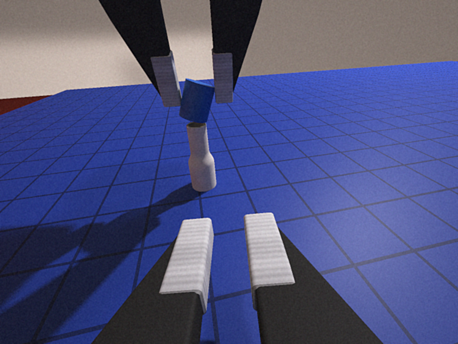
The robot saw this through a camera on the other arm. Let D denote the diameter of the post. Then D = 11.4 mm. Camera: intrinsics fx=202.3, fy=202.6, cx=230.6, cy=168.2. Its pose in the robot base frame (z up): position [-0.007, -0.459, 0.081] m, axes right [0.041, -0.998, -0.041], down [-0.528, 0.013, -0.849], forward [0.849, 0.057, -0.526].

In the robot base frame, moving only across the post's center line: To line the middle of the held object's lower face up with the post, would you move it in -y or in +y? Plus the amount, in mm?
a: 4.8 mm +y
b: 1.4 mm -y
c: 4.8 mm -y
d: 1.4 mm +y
b
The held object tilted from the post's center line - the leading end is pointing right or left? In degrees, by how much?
left, 20.1°
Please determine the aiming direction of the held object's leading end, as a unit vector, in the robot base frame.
[-0.13, 0.32, -0.94]
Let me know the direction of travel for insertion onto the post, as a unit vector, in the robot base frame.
[0.00, 0.00, -1.00]
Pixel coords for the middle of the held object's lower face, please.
[193, 118]
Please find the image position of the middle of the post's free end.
[196, 124]
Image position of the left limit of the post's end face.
[186, 125]
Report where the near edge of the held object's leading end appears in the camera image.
[193, 122]
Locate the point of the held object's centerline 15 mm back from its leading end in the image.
[199, 91]
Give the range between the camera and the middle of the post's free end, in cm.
12.1 cm
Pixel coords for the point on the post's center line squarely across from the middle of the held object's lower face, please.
[195, 118]
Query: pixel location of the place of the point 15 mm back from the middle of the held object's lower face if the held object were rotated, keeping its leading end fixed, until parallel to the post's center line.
[189, 90]
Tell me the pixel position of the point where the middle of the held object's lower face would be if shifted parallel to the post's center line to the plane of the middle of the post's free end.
[193, 124]
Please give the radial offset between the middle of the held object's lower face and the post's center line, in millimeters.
1.6 mm
